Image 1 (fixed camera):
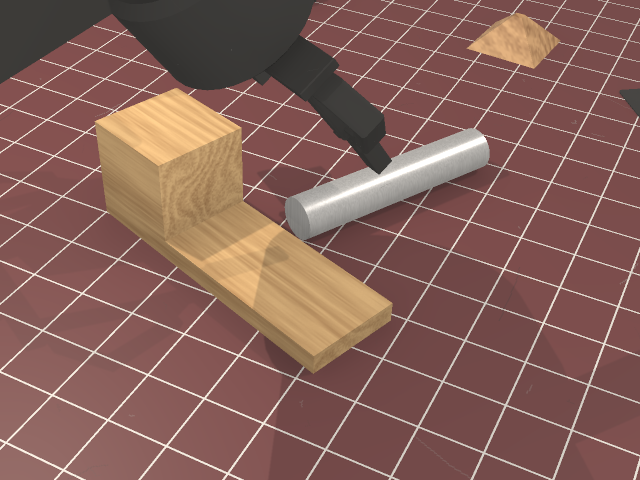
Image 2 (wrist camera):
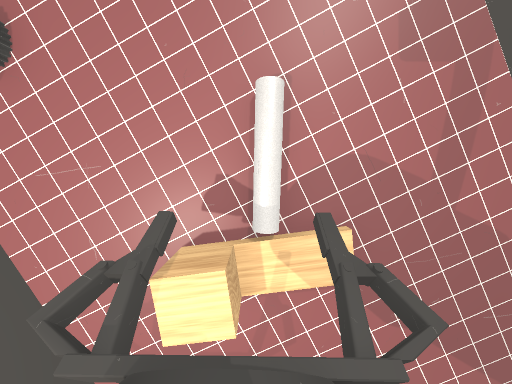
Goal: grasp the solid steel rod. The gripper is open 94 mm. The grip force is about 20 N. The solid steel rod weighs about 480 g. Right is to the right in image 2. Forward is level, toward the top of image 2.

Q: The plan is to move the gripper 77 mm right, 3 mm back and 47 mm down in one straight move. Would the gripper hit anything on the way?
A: Yes

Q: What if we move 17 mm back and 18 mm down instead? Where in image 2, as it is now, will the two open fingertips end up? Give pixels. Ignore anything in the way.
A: [186, 231] and [306, 232]

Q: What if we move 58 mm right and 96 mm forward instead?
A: [261, 65] and [414, 65]

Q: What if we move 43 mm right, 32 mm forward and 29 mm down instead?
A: [241, 168] and [358, 169]

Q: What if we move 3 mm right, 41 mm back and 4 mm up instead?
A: [180, 276] and [318, 277]
